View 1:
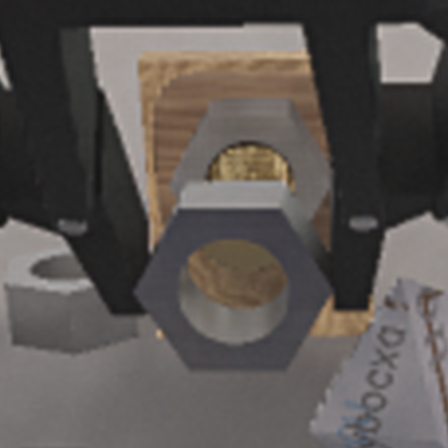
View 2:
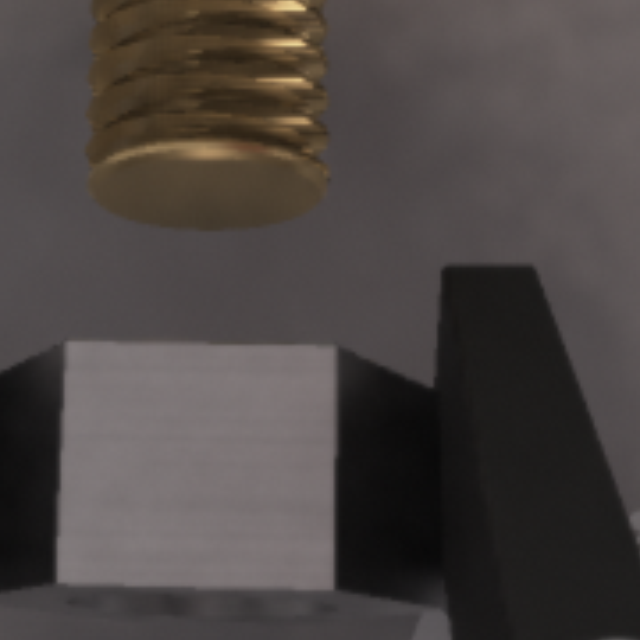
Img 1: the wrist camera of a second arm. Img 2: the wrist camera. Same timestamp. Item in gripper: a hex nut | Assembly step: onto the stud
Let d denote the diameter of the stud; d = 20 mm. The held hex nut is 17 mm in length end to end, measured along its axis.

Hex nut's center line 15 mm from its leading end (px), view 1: (234, 288)
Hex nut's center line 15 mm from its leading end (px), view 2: (203, 580)
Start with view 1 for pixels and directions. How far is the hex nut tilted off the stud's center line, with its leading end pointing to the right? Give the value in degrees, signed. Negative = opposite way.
+1
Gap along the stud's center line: 1.53 cm
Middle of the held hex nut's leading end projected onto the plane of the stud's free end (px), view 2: (209, 201)
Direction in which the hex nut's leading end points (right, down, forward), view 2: [0.02, -0.95, 0.30]
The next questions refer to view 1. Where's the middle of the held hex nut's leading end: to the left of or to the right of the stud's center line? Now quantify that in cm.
Right, 0.04 cm
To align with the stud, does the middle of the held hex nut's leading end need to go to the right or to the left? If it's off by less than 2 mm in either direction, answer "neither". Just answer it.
neither
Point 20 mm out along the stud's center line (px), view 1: (237, 262)
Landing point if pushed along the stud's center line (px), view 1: (244, 235)
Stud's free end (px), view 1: (243, 229)
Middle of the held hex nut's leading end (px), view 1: (240, 260)
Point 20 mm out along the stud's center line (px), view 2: (205, 445)
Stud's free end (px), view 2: (207, 196)
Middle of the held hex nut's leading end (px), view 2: (207, 388)
